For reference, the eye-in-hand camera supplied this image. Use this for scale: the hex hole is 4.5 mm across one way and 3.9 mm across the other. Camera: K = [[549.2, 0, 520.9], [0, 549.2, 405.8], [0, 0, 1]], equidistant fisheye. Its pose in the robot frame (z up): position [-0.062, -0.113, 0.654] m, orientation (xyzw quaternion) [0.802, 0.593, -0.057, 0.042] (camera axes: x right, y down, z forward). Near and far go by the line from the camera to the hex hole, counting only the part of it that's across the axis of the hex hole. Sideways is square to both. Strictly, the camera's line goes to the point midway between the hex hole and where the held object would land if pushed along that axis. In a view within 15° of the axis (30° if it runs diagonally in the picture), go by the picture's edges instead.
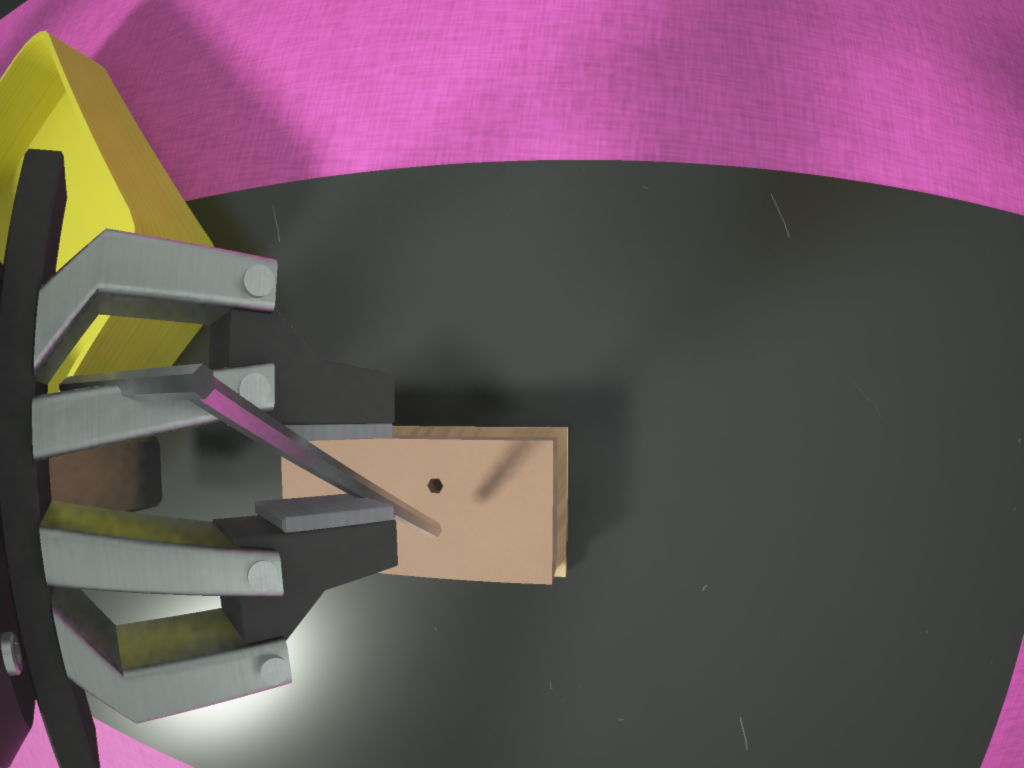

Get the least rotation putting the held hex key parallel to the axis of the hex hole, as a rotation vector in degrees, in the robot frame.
[3, 23, 0]
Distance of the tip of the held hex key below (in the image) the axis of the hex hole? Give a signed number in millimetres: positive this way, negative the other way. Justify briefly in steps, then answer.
Tip at (434, 530), hex hole at (435, 485)
Gap along the axis ≈ 9.7 mm
Pushed straight in, it lands at (445, 522)
Its miss has a component of 36.6 px toward the bottom of the picture
Scale that way ≈ 3.88 px/mm
Offset = 36.6 / 3.88 = 9.4 mm
Final answer: 9.4
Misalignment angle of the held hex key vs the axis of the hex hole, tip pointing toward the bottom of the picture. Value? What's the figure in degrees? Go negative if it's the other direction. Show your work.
Tip at (434, 530)
50 mm back along its center line: (329, 469)
If it were straight, that would be at (343, 596)
The difference has a component of 117.0 px toward the top of the picture
At about 6.31 px/mm, that's 117.0 / 6.31 = 18.5 mm
Its tail end leans asin(18.5 / 50) = 22° that way, so its tip points toward the bottom of the picture
Final answer: 22
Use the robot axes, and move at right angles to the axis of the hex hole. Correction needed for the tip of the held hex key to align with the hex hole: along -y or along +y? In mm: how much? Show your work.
Move toward the bottom of the picture ≈ -9.4 mm, along [0.97, 0.26, 0.00]
Move to the far side ≈ -2.7 mm, along [0.26, -0.97, 0.00]
y: -9.4 × 0.26 + -2.7 × -0.97 = 0.2 mm
Final answer: +y, 0.2 mm
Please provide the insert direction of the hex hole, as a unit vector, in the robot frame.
[0.00, 0.00, -1.00]
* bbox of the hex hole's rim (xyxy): [427, 478, 443, 493]
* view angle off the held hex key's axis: 23°
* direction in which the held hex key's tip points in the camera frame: [0.20, 0.39, 0.90]
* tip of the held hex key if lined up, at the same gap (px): (423, 491)
